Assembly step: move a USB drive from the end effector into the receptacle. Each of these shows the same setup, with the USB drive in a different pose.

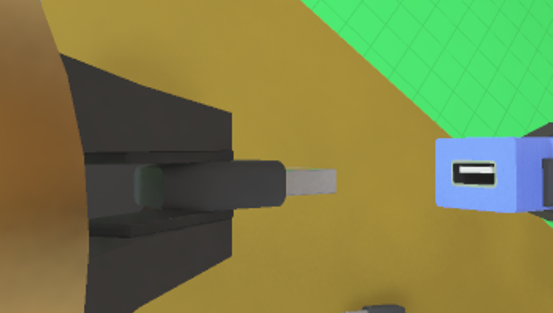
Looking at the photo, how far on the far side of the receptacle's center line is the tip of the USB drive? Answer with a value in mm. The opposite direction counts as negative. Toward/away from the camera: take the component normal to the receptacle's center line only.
0

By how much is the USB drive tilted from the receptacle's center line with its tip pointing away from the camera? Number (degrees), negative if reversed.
0.0

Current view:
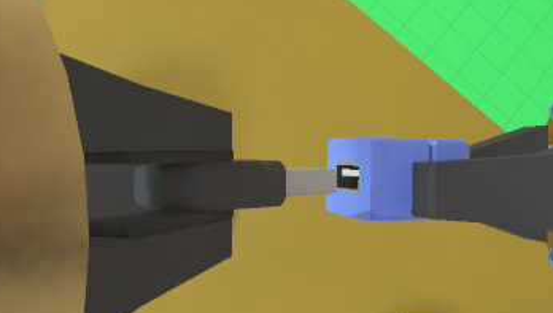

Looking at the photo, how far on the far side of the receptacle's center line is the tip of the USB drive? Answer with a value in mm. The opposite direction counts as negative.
-12

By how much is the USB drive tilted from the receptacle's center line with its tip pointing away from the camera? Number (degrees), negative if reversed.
15.9

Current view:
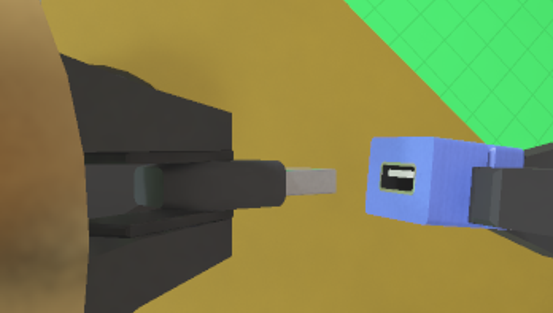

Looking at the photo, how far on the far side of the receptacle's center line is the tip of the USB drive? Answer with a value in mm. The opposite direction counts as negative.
0

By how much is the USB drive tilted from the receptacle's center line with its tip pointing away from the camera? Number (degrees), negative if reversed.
11.1
